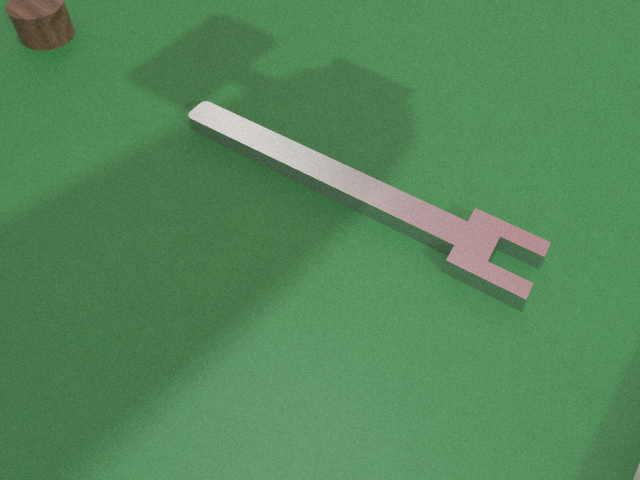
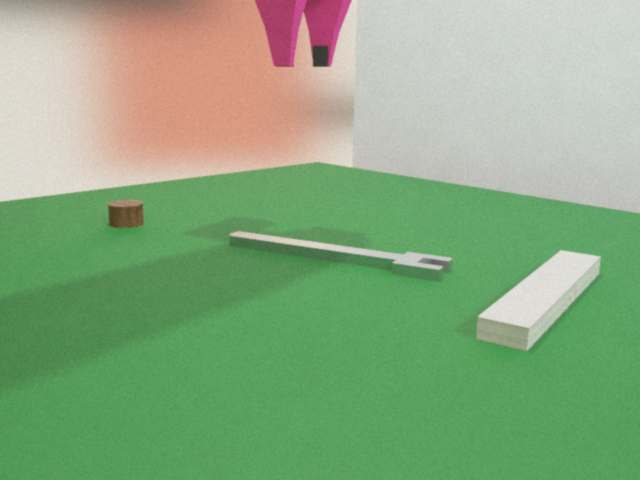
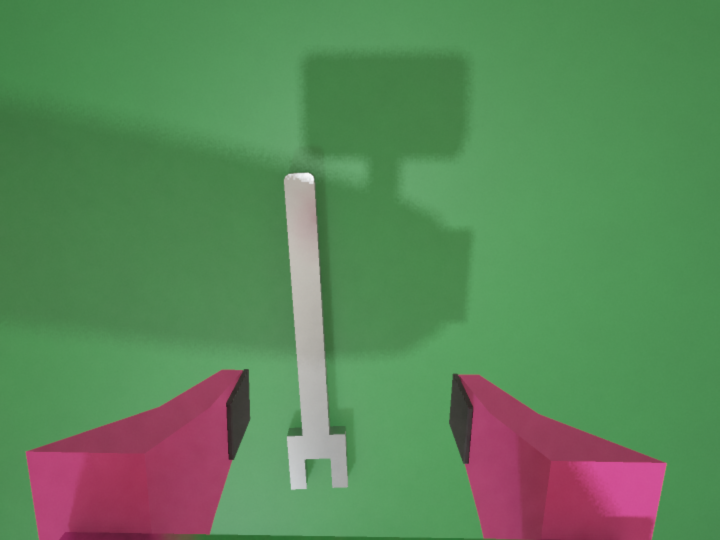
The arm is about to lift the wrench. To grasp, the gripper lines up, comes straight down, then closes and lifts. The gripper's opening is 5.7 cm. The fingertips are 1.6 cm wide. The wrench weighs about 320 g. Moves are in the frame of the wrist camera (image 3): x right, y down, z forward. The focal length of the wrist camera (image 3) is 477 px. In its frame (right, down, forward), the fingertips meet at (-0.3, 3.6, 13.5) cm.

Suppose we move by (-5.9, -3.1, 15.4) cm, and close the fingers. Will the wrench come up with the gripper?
No

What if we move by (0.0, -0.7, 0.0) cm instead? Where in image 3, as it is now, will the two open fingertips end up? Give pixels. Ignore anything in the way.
(249, 371) and (450, 375)

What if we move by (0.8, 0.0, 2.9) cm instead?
(292, 372) and (457, 375)

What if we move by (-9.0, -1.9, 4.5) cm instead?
(40, 312) and (191, 316)

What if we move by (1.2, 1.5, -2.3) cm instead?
(278, 484) and (519, 488)

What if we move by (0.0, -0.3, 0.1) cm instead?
(250, 384) and (449, 388)

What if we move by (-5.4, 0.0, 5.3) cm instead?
(143, 359) and (287, 362)

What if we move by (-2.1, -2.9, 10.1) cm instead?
(255, 283) and (370, 286)
